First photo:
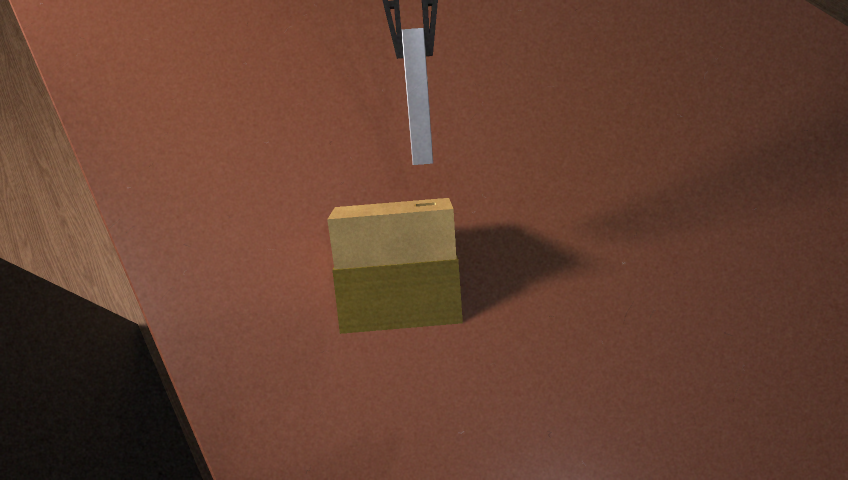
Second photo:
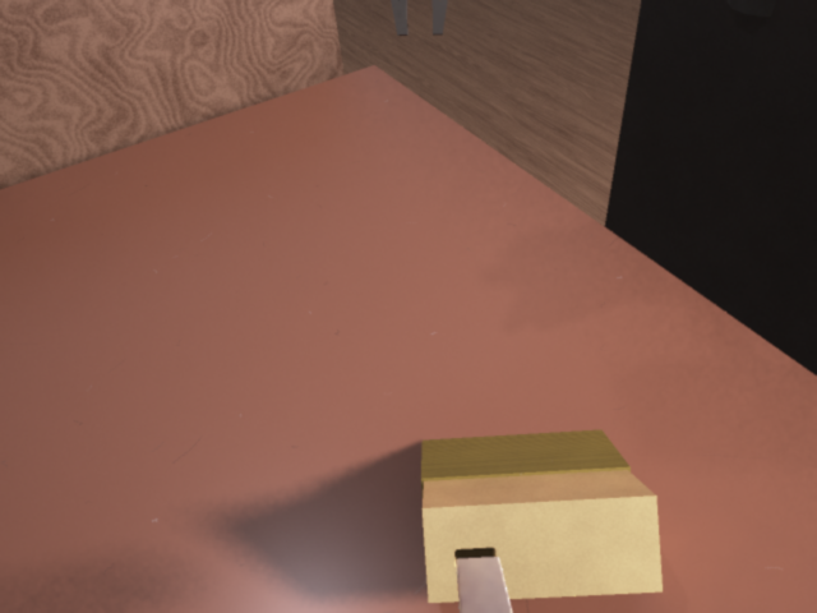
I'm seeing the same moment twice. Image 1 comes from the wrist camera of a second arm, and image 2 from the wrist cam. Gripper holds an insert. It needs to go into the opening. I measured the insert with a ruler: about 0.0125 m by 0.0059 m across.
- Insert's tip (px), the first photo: [422, 163]
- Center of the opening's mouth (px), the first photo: [425, 204]
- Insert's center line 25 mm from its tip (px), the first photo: [419, 120]
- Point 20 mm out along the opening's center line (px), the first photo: [422, 173]
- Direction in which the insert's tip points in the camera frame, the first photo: [0.08, 0.95, 0.30]
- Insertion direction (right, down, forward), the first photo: [0.08, 0.95, 0.30]
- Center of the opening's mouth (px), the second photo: [475, 558]
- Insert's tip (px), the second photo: [478, 568]
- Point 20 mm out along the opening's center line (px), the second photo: [479, 585]
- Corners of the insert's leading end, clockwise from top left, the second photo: [455, 559], [499, 556], [500, 577], [457, 579]
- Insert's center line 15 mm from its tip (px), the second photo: [481, 591]
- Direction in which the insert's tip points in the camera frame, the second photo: [0.04, -0.01, 1.00]
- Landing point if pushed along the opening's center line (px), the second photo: [473, 534]
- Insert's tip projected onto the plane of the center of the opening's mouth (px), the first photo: [426, 207]
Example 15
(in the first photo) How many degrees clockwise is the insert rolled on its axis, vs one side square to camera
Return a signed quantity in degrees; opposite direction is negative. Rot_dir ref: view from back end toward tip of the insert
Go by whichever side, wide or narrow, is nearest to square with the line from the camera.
-1
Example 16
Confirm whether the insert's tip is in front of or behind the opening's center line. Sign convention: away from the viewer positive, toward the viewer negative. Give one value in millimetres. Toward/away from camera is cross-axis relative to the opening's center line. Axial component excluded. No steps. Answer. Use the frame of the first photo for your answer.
-7.9
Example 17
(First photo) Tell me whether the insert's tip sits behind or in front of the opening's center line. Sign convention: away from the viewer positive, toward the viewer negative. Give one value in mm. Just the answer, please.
-7.9
